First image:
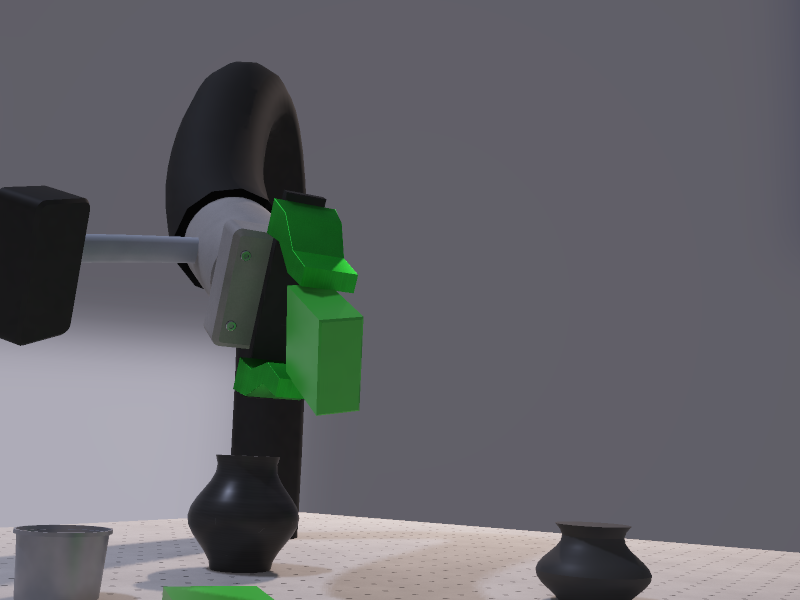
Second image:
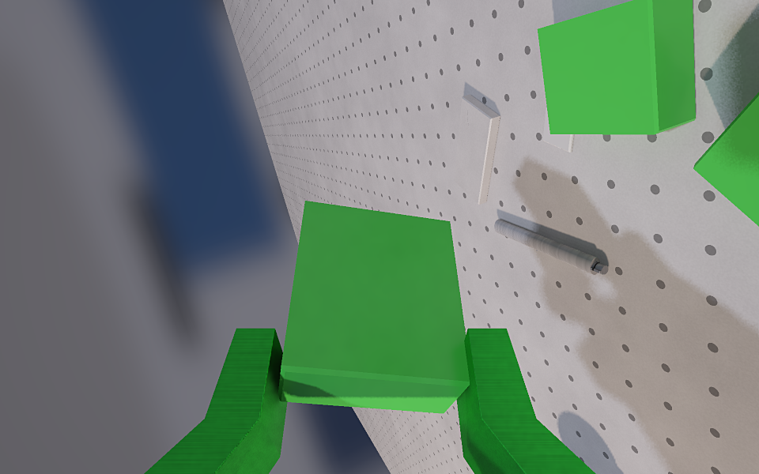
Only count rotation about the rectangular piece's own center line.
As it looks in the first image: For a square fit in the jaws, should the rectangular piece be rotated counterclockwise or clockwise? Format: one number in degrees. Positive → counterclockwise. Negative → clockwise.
-12

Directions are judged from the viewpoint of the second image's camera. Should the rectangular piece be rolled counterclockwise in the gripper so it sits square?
Yes

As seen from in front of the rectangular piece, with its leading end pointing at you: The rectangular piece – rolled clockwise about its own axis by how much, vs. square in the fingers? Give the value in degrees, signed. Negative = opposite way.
-12
